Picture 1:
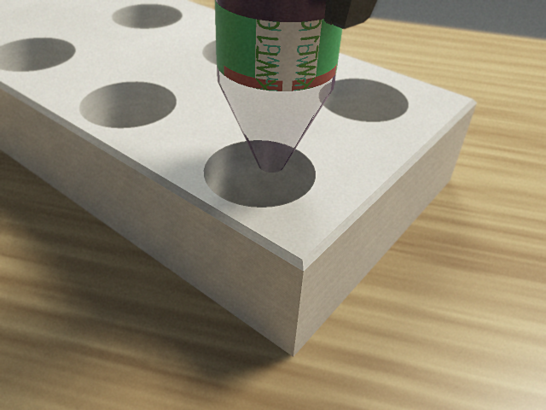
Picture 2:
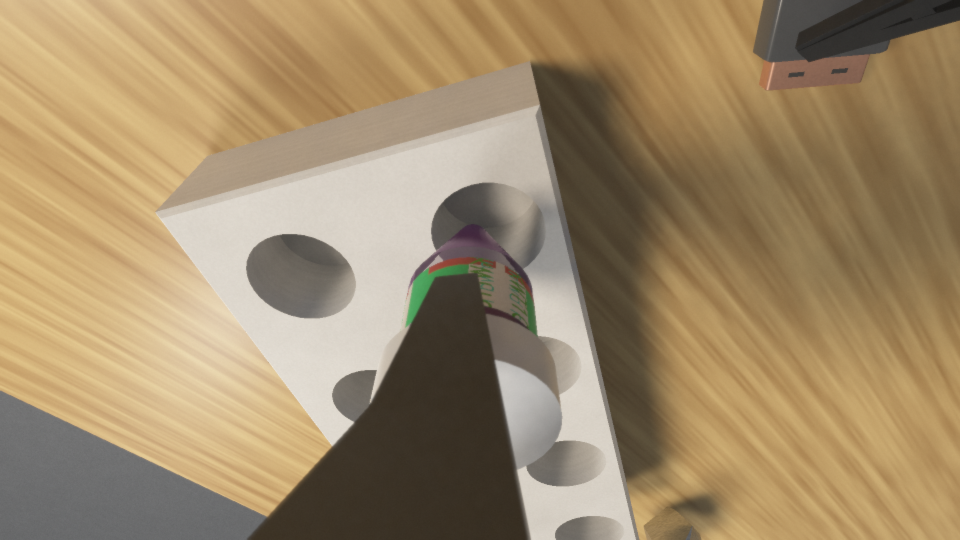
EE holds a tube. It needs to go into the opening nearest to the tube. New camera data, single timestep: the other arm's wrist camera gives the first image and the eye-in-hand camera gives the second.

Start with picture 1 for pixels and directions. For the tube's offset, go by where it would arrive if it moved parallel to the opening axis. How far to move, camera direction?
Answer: 3 mm toward the camera.
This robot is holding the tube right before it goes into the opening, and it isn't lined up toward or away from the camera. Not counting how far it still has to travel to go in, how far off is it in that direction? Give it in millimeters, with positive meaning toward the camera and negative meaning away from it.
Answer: -3 mm
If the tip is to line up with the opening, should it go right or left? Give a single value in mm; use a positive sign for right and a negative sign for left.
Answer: -3
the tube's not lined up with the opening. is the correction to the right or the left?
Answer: to the left
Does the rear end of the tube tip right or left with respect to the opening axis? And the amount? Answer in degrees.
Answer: 0°
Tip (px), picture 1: [271, 165]
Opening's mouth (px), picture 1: [260, 170]
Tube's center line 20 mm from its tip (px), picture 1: [274, 98]
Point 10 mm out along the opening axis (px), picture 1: [260, 139]
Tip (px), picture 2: [473, 235]
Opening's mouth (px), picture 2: [488, 233]
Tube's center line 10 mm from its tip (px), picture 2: [472, 258]
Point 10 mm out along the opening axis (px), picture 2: [488, 256]
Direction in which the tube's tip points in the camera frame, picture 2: [0.01, -0.60, 0.80]
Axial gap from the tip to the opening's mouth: 0 mm
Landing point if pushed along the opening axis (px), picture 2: [473, 235]
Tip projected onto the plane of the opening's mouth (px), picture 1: [271, 165]
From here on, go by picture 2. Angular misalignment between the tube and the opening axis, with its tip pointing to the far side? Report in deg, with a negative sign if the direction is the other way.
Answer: 0
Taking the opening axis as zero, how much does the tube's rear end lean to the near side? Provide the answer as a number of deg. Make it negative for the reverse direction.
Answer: 0
